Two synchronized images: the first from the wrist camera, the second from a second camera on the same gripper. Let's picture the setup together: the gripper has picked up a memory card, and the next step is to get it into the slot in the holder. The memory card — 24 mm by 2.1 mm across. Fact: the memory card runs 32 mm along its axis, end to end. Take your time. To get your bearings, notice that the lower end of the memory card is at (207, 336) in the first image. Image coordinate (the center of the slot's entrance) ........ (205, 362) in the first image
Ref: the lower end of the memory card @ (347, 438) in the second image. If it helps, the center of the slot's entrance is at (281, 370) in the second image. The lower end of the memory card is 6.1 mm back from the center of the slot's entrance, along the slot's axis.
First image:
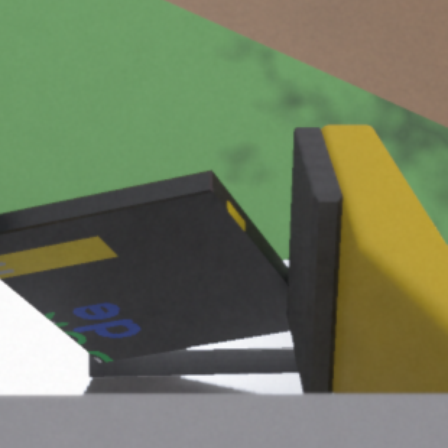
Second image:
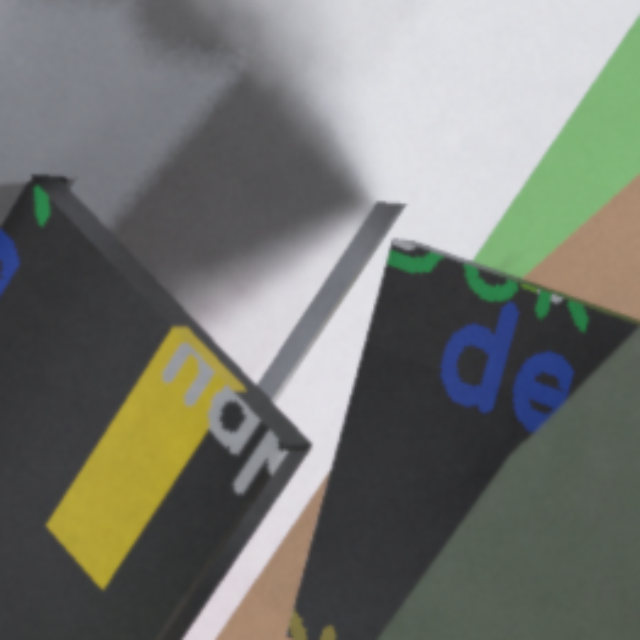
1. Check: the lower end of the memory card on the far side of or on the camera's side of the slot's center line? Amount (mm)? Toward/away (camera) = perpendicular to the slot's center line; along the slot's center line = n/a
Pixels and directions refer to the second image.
0.0 mm
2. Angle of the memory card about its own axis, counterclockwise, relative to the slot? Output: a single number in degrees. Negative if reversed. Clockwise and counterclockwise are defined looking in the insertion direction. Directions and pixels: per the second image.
-1
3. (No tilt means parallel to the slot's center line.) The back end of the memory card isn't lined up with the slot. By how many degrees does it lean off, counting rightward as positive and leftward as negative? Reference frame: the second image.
+19°
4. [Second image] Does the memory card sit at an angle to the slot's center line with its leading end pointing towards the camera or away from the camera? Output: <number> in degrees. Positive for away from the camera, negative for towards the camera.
14
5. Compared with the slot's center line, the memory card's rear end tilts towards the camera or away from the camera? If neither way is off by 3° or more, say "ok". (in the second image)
towards
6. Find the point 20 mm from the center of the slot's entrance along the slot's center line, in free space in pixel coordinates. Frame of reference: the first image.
(214, 271)
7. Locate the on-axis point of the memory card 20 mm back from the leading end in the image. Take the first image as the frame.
(133, 261)
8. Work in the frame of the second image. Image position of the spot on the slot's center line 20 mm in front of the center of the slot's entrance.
(503, 600)
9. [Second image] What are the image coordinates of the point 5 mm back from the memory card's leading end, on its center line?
(413, 465)
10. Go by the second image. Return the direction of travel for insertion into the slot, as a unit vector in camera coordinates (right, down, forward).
[-0.68, -0.63, 0.38]
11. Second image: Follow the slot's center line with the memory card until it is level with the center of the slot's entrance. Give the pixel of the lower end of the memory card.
(282, 369)
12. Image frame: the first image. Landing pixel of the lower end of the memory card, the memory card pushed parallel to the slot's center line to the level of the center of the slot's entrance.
(205, 361)
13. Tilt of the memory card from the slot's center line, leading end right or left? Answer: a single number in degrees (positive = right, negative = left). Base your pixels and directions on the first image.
22
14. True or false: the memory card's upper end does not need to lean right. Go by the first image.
false
